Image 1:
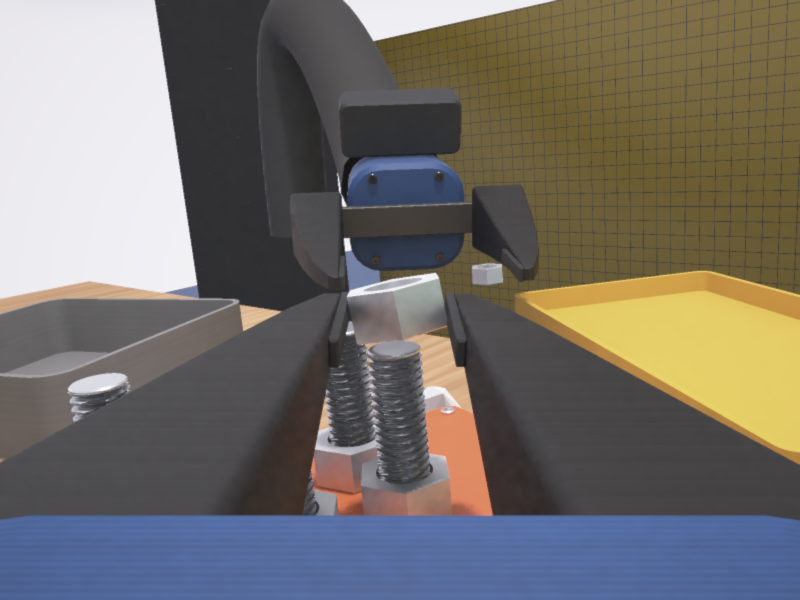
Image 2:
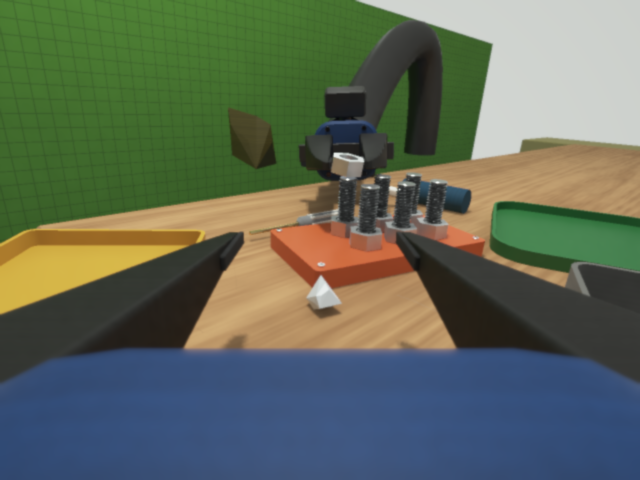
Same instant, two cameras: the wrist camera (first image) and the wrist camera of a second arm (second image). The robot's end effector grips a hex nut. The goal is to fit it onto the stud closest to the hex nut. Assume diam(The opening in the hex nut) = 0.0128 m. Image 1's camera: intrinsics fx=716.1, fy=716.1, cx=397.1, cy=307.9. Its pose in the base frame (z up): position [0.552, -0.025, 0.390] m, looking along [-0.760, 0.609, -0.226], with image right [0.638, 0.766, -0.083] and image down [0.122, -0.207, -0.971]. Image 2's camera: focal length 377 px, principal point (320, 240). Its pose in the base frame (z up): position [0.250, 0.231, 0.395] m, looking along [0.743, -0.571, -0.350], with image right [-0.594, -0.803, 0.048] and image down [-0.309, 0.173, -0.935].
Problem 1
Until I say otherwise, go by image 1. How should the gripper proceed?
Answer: Swing the hex nut's top 7 degrees right and 5 degrees towards the camera, pivoting on its lower end. Move the hex nut 2.1 mm left and 0.6 mm towards the camera. Then slide it straight on.
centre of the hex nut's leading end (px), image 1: (402, 331)
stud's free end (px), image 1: (393, 347)
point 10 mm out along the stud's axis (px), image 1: (389, 302)
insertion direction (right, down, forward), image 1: [0.08, 0.97, 0.23]
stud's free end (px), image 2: (348, 177)
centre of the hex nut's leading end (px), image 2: (345, 172)
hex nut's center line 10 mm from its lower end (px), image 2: (348, 157)
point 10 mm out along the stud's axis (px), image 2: (349, 162)
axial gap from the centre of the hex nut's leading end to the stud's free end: 3.4 mm
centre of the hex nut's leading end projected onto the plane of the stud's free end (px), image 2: (345, 177)
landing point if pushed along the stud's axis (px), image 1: (403, 346)

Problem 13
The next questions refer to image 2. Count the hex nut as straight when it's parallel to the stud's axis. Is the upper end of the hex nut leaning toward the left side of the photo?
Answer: No

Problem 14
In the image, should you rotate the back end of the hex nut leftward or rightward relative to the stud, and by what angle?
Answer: Leftward, 7°

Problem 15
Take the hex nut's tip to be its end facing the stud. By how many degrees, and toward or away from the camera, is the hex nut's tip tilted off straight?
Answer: 5 degrees, away from the camera.

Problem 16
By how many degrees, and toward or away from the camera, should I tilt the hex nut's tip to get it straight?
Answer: 5 degrees, toward the camera.

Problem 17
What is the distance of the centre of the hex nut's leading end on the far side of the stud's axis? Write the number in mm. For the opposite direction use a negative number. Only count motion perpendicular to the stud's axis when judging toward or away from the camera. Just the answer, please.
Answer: -0.7
